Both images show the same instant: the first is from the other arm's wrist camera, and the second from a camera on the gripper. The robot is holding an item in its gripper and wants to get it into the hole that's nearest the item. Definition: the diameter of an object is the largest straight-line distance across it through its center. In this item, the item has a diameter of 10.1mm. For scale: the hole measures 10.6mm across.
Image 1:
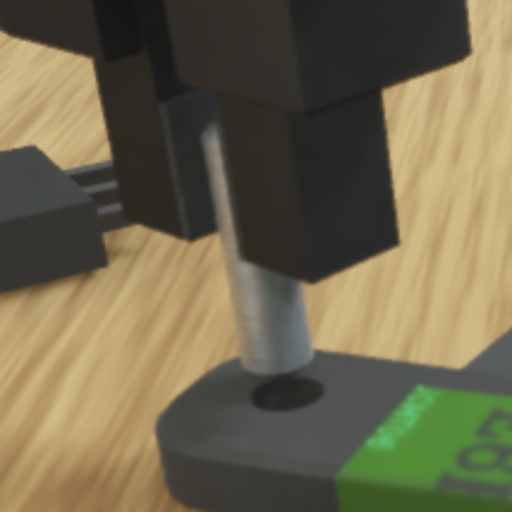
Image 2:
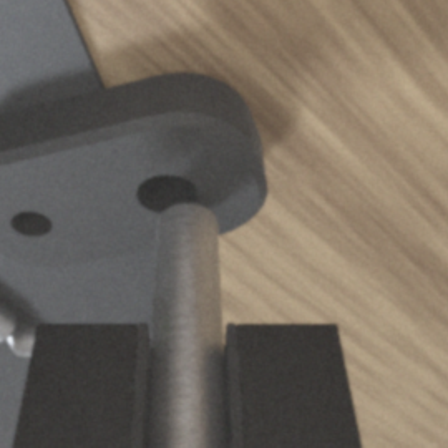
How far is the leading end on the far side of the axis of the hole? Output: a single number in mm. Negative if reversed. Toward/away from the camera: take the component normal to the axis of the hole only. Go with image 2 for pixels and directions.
1.8

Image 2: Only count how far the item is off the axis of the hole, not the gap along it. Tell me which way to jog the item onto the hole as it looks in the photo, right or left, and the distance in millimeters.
Left, 3.4 millimeters

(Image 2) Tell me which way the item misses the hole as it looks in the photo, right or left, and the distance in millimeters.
Right, 3.4 millimeters
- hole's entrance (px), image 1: (287, 394)
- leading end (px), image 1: (279, 369)
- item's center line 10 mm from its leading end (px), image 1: (269, 306)
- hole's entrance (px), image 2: (167, 194)
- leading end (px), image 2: (187, 213)
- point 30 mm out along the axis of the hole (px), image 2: (160, 401)
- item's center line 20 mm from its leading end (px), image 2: (187, 342)
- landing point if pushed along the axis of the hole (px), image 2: (187, 201)
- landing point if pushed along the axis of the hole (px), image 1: (281, 382)

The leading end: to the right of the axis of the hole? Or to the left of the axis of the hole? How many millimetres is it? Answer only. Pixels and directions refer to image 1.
0.5 mm left
